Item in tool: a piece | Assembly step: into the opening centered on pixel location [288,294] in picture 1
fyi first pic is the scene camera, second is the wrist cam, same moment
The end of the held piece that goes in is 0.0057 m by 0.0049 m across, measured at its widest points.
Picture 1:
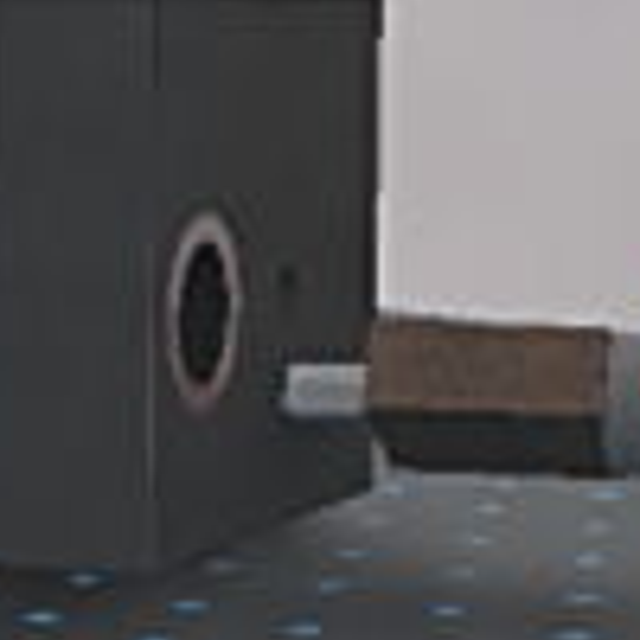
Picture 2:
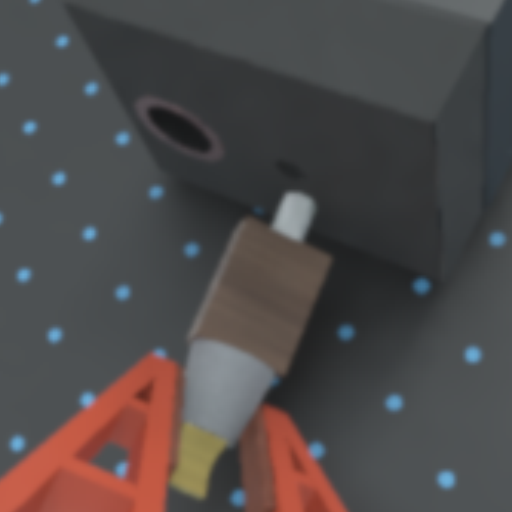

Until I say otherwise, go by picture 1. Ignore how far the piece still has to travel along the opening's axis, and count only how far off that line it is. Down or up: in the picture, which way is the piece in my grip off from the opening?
down

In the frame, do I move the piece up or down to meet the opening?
up

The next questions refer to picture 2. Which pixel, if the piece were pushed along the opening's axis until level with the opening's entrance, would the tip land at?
[301, 198]

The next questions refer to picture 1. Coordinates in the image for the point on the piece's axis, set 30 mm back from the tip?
[608, 404]

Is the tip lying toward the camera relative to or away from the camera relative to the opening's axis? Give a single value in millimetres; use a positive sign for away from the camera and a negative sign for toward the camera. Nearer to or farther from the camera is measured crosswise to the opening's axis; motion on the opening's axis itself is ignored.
1

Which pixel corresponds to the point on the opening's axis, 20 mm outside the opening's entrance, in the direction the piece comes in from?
[492, 303]

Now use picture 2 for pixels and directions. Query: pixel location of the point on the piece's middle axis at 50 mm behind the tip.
[189, 465]

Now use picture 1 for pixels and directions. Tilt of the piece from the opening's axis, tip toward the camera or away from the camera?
toward

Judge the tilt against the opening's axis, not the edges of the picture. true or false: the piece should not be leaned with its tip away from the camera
false

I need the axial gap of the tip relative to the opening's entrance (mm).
0 mm

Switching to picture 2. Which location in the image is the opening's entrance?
[290, 170]

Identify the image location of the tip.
[300, 200]

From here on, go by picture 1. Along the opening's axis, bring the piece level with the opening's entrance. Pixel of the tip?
[288, 392]

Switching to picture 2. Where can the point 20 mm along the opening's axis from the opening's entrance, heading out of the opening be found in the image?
[232, 272]

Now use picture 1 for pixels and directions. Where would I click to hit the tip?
[291, 392]

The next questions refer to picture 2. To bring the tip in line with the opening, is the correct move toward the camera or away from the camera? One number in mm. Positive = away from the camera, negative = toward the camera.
-8

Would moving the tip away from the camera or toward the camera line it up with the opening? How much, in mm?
toward, 8 mm
